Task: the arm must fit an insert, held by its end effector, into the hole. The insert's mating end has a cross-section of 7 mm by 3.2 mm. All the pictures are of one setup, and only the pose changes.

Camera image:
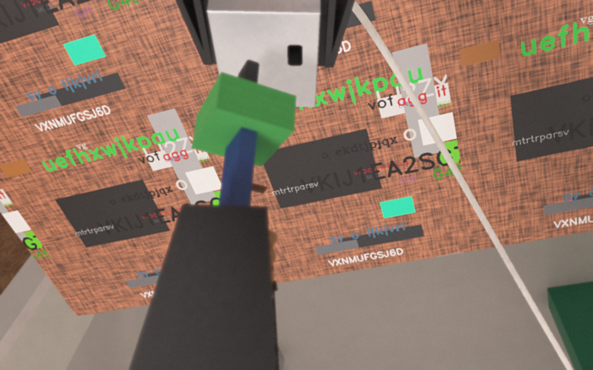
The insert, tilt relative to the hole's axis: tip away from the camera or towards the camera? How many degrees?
Towards, 3 degrees
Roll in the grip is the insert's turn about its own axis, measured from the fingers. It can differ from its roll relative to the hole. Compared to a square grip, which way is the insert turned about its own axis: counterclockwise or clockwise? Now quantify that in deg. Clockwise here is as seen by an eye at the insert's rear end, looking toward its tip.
Clockwise, 26 degrees
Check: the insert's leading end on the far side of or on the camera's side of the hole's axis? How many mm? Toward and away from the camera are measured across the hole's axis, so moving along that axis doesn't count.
Camera's side, 2.2 mm
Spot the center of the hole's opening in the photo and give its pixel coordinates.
[295, 55]
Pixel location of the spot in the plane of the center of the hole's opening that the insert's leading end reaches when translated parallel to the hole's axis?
[250, 45]

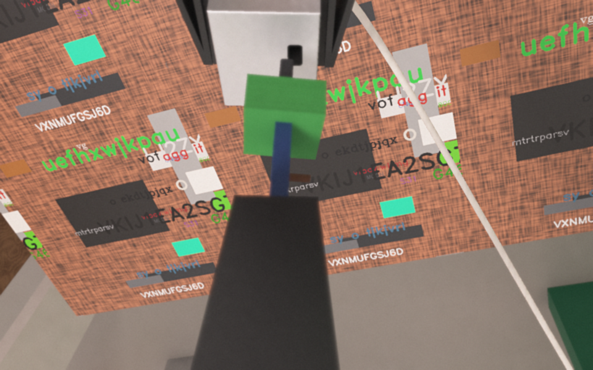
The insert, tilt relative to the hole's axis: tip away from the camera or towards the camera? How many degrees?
Towards, 1 degree
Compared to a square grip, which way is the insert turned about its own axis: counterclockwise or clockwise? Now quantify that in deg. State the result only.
Clockwise, 5 degrees
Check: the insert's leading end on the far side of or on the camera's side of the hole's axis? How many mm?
Camera's side, 0.8 mm
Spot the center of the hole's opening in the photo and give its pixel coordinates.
[295, 55]
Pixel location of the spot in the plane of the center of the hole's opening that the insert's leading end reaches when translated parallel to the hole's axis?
[286, 53]

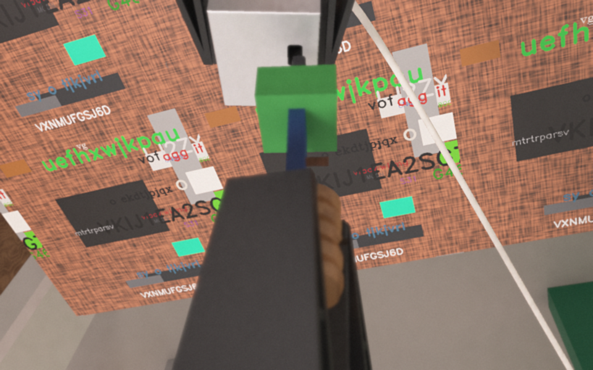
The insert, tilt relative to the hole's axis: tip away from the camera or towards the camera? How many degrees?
Away, 8 degrees
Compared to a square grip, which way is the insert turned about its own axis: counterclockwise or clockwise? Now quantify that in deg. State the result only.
Clockwise, 15 degrees
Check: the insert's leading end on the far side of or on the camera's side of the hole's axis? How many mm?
Camera's side, 0.1 mm
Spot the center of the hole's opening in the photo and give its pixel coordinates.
[295, 55]
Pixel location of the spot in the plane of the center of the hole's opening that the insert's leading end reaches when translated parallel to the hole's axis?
[299, 55]

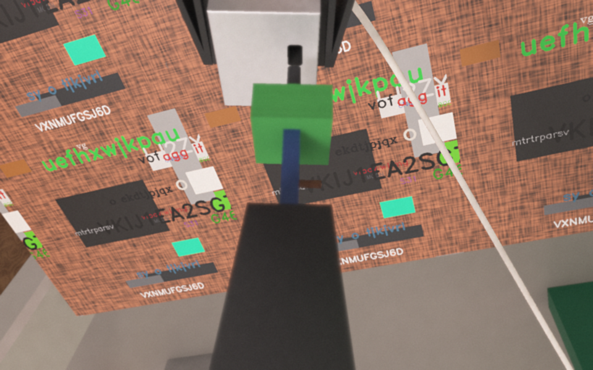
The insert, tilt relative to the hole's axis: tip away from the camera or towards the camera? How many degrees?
0 degrees
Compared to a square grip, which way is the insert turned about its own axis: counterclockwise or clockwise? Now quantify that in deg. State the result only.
0 degrees
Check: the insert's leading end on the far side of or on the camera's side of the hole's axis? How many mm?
0.0 mm
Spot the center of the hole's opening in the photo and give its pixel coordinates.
[295, 55]
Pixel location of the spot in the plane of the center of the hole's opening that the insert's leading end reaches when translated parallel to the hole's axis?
[295, 55]

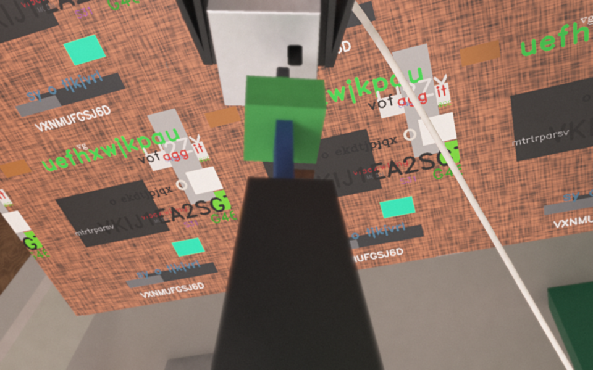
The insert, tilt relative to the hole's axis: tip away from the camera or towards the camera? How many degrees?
Away, 8 degrees
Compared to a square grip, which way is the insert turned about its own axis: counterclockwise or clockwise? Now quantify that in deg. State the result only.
0 degrees
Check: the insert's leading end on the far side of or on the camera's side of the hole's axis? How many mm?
Far side, 2.3 mm
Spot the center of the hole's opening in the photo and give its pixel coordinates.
[295, 55]
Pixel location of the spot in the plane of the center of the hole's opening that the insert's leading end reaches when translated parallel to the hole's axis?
[283, 61]

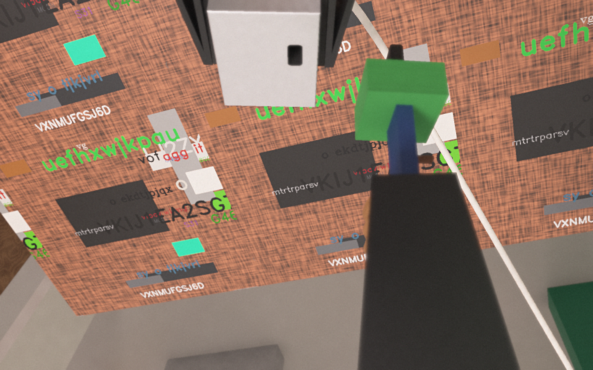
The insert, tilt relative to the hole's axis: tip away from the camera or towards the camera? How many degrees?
0 degrees
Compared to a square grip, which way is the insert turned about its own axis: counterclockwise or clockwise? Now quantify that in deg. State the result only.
Clockwise, 9 degrees
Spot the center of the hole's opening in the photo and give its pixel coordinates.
[295, 55]
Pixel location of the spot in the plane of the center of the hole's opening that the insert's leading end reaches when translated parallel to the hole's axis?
[393, 53]

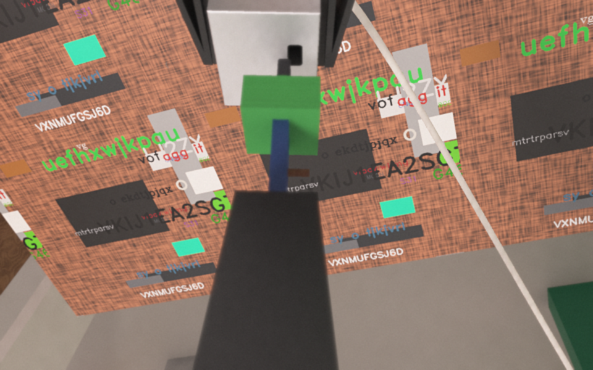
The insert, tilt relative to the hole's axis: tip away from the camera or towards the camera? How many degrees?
0 degrees
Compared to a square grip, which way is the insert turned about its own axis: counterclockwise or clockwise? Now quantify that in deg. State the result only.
0 degrees
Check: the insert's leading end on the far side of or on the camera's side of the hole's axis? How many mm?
Far side, 1.8 mm
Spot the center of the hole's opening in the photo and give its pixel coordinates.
[295, 55]
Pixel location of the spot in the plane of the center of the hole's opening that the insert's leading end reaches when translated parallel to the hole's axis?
[284, 60]

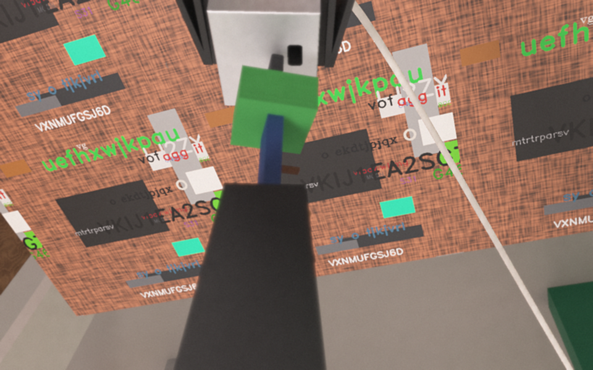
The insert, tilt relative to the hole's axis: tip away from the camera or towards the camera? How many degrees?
0 degrees
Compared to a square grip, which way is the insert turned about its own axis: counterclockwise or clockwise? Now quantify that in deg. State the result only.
Clockwise, 12 degrees
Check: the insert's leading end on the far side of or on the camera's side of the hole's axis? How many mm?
Far side, 1.2 mm
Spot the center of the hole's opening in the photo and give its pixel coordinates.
[295, 55]
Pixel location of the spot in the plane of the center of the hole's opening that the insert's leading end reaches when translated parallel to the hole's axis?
[275, 57]
